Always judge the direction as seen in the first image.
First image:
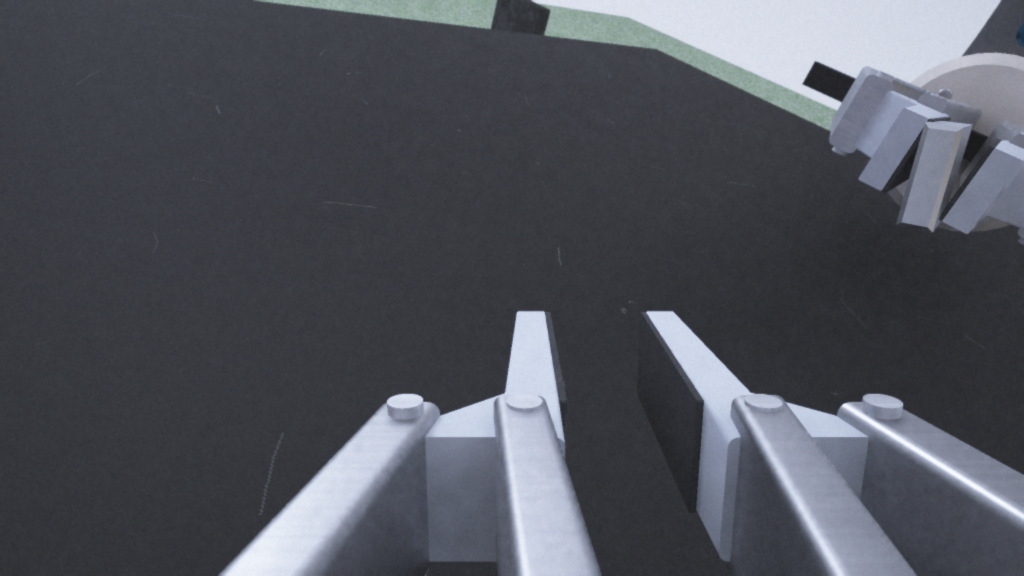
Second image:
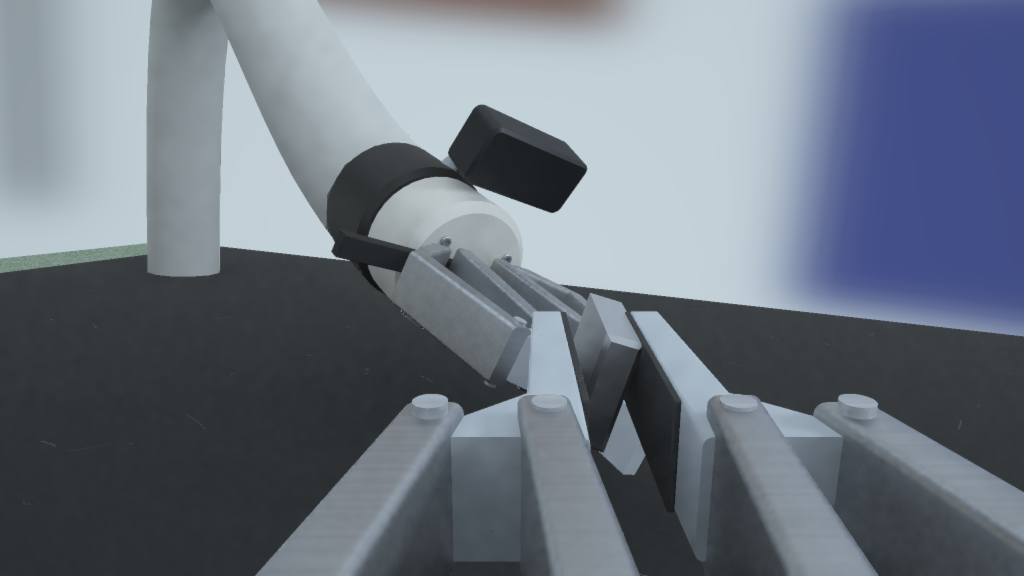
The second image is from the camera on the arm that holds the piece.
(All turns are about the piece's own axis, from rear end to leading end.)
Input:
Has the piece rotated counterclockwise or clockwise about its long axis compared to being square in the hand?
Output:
Counterclockwise
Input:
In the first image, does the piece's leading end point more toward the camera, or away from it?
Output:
Toward
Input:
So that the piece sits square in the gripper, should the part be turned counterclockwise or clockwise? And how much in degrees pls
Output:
Clockwise, 17 degrees
